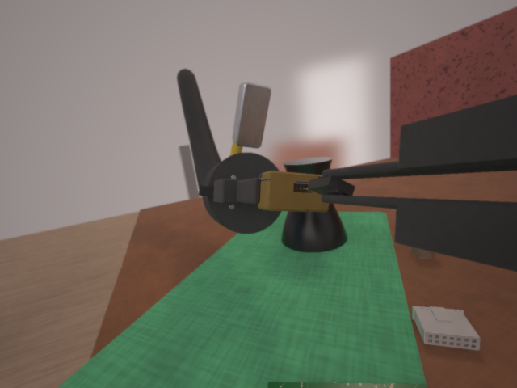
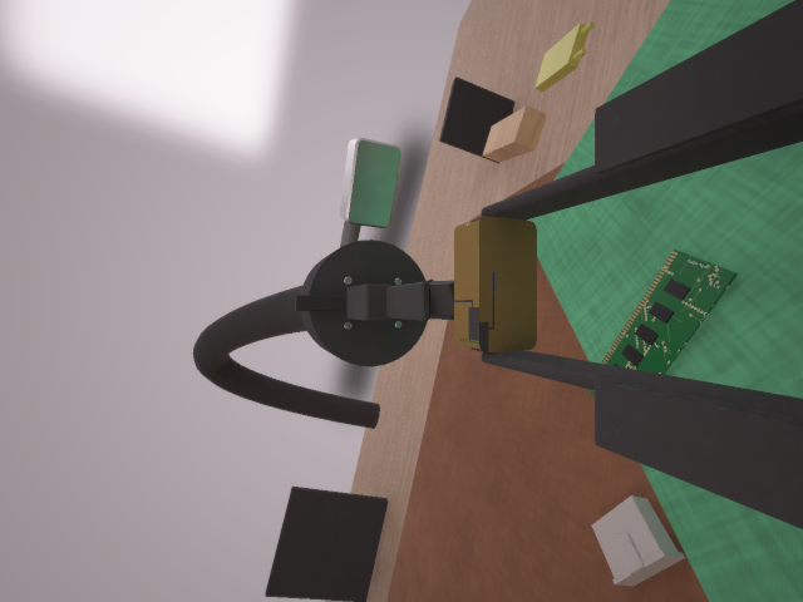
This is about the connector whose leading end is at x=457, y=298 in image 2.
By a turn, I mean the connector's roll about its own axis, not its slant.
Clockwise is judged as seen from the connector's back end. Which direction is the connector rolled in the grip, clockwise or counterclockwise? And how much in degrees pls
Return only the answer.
20° clockwise
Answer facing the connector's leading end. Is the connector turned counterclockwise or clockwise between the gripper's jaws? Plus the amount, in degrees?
20° counterclockwise
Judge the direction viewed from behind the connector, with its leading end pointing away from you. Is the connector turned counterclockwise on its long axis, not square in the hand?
No
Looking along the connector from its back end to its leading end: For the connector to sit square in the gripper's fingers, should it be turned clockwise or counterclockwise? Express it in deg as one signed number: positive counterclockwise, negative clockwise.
20
